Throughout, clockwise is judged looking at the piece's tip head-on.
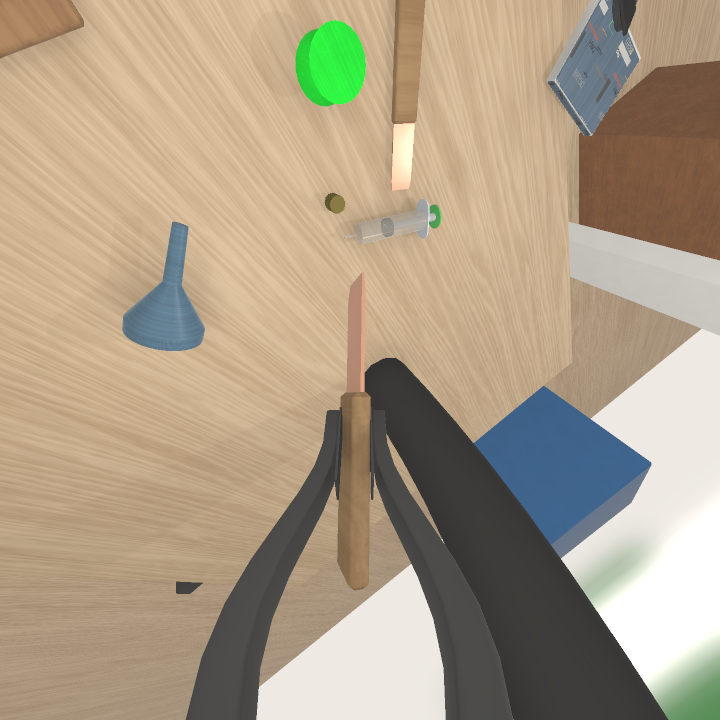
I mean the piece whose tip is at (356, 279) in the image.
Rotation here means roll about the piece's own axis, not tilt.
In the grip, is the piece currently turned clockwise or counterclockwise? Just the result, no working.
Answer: counterclockwise
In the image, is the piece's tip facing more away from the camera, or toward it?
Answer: away
